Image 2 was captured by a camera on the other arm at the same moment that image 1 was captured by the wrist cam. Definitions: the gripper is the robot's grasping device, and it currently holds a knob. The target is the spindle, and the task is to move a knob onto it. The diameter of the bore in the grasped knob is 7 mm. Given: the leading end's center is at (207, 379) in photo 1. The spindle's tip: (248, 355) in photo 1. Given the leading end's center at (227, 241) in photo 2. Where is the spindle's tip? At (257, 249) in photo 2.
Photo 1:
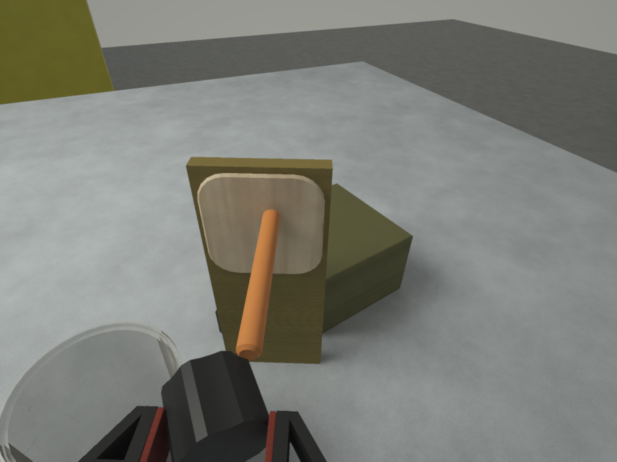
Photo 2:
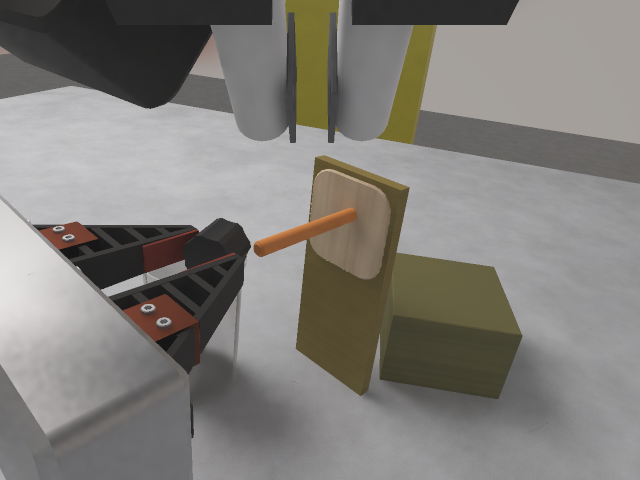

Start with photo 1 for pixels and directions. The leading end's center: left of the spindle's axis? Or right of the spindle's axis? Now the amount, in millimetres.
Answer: left, 8 mm

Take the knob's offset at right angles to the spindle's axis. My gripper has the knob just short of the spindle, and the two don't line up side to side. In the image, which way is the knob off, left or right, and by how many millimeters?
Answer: Left, 8 mm

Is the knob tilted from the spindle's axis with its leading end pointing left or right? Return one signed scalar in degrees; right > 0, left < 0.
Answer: -26

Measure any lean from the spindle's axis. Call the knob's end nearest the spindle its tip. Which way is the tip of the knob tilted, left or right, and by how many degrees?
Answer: Left, 26 degrees
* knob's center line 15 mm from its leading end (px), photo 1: (224, 443)
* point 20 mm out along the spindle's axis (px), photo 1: (233, 439)
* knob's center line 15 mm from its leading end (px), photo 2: (209, 258)
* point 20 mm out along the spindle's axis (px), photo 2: (215, 265)
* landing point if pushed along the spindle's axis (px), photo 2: (244, 235)
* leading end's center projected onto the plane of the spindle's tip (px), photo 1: (215, 346)
